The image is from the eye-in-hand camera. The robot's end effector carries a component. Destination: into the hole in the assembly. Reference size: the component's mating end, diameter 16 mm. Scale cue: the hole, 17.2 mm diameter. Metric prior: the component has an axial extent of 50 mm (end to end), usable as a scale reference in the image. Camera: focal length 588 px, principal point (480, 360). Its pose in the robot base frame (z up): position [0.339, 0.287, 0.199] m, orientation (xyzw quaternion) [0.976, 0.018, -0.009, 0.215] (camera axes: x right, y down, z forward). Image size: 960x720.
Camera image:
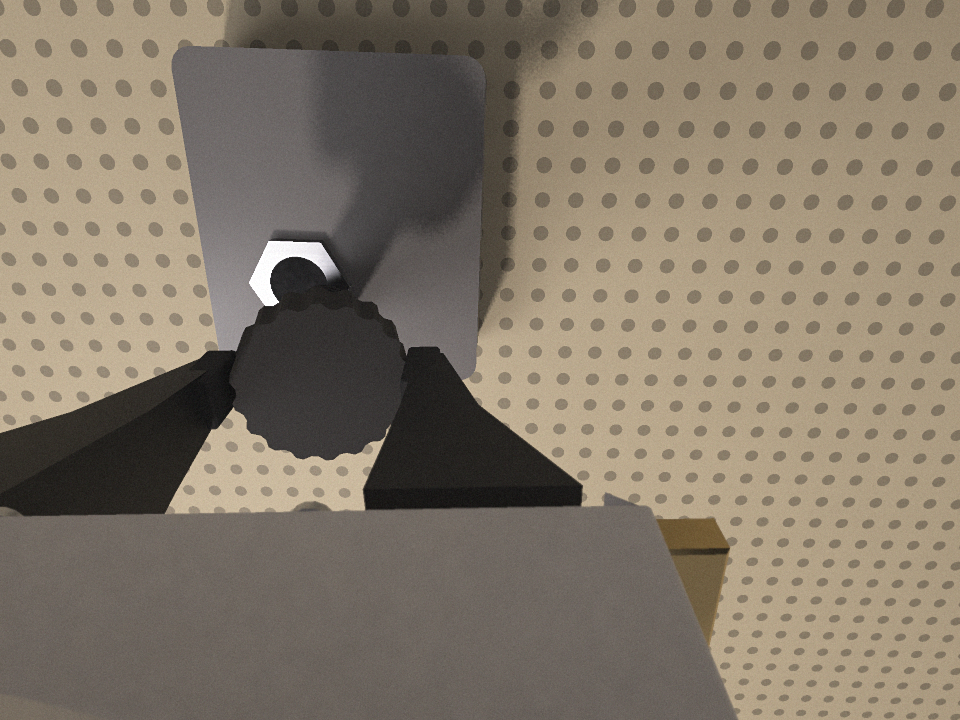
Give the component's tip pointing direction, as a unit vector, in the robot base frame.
[-0.25, 0.00, -0.97]
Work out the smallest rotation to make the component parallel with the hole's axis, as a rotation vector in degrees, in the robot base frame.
[0, -14, 0]
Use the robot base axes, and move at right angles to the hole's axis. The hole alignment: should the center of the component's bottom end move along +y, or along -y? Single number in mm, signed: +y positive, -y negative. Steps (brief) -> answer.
Move right ≈ -8.3 mm, along [1.00, 0.03, 0.00]
Move down in the image ≈ -6.1 mm, along [0.03, -1.00, 0.00]
y: -8.3 × 0.03 + -6.1 × -1.0 = 5.9 mm
Final answer: 5.9
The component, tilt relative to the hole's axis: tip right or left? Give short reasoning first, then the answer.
Tip at (325, 309)
50 mm back along its center line: (323, 386)
If it were straight, that would be at (264, 388)
The difference has a component of 56.3 px right
At about 4.55 px/mm, that's 56.3 / 4.55 = 12.4 mm
Its back end leans asin(12.4 / 50) = 14° that way, so its tip points left
Final answer: left
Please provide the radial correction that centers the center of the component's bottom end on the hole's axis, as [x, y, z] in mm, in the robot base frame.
[-8.4, 5.8, 0.0]
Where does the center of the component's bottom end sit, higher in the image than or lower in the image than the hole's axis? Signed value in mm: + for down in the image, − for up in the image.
6.1
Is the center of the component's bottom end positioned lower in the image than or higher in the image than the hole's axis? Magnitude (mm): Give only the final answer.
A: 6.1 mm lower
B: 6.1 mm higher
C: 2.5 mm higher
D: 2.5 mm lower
A
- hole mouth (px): (299, 285)
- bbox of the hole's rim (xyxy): [270, 256, 328, 312]
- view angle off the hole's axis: 25°
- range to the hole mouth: 18.4 cm
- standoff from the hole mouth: 4.1 mm
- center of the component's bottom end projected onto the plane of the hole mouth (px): (329, 304)
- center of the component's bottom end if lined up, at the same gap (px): (294, 289)
